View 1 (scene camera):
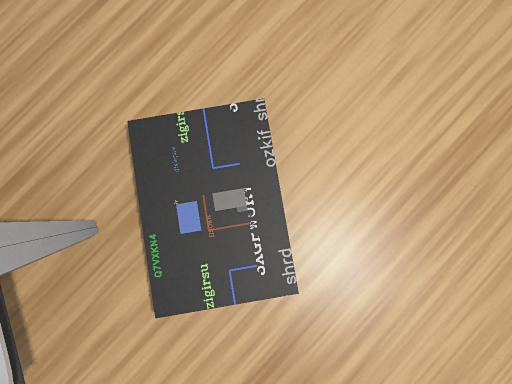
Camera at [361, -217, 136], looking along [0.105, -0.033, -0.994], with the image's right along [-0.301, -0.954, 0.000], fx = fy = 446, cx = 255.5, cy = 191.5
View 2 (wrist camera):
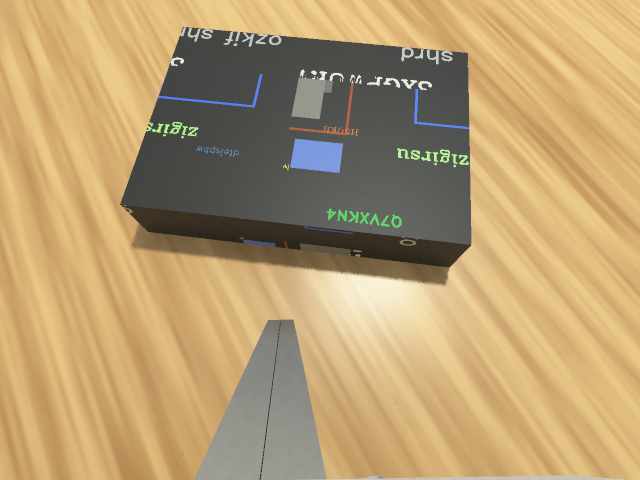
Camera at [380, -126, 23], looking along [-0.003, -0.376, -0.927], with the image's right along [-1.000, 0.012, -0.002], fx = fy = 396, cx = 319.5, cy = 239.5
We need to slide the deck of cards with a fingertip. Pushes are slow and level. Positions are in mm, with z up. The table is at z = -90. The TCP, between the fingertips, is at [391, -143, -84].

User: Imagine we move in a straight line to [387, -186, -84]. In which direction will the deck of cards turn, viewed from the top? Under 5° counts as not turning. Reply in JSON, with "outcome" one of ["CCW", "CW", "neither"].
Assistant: {"outcome": "neither"}

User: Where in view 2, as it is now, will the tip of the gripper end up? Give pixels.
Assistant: [298, 189]

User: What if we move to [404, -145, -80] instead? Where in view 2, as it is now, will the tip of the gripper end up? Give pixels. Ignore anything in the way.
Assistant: [230, 322]
